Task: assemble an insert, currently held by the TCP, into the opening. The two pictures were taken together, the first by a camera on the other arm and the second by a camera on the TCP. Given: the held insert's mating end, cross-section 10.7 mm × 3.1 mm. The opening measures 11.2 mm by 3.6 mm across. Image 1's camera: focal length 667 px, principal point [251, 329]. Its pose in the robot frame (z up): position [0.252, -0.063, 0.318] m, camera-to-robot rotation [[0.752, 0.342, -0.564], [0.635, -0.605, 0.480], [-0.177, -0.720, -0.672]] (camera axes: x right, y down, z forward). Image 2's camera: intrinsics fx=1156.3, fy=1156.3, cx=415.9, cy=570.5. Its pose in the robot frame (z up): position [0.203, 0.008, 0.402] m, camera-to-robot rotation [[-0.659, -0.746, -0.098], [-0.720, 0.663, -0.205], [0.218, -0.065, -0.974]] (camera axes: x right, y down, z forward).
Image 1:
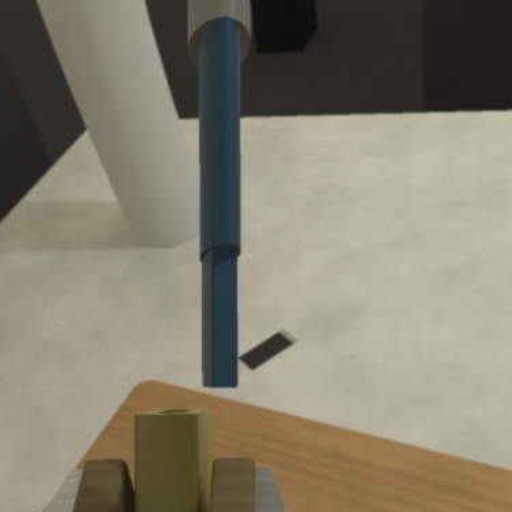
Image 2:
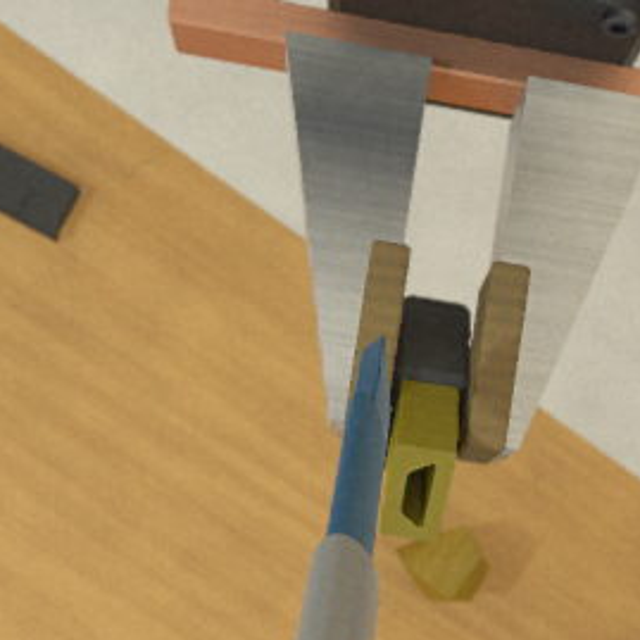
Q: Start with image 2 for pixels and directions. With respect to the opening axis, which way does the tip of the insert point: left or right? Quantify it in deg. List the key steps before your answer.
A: Tip at [376, 372]
30 mm back along its center line: [352, 529]
If it were straight, that would be at [355, 529]
The difference has a component of 2.8 px left
At about 9.68 px/mm, that's 2.8 / 9.68 = 0.3 mm
Its tail end leans asin(0.3 / 30) = 1° that way, so its tip points right
Answer: 1° right

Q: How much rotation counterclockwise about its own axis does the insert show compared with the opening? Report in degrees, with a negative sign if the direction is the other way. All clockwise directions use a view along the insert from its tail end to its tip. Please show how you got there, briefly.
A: Across its tip, its midline runs from [364, 372] to [387, 372]
Matched to the opening, that would run from [364, 370] to [387, 374]
So it's rolled about 12° counterclockwise
Answer: 12

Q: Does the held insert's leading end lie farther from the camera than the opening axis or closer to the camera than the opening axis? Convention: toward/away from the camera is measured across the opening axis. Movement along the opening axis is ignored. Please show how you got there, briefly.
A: Image 2: tip at [376, 372], opening at [416, 494]
Image 1: tip at [220, 387], opening at [175, 411]
Let g be the gap along the axis, d the offset away from image 2's camera, and s the offset to the right in image 2
s ≈ -6.8 mm
In image 2 it looks -14.6 mm out along the axis: 0.62 g + 0.78 d + 0.03 s = -14.6
In image 1 it looks 2.5 mm out along the axis: 1.0 g + 0.04 d = 2.5
Solving: g = 3.3 mm, d = -21.1 mm
Answer: Closer

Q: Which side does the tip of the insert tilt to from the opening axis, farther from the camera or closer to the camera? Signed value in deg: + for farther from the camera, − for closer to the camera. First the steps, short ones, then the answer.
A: Tip at [376, 372]
30 mm back along its center line: [352, 529]
If it were straight, that would be at [355, 529]
The difference has a component of 0.2 px closer to the camera
At about 7.37 px/mm, that's 0.2 / 7.37 = 0.0 mm
Its tail end leans asin(0.0 / 30) = 0° that way
Answer: 0

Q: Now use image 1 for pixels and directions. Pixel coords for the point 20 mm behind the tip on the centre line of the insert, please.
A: [219, 208]

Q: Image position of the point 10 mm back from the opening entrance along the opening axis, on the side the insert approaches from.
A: [174, 340]

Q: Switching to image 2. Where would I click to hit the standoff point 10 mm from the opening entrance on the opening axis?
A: [413, 542]

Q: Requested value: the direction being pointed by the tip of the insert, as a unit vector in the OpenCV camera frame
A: [0.05, -0.67, 0.74]

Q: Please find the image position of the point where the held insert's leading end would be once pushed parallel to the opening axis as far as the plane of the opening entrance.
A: [377, 357]

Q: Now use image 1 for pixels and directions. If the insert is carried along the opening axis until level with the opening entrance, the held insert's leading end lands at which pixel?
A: [220, 418]

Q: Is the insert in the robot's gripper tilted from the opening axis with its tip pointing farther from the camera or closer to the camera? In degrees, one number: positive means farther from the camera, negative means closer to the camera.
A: 0
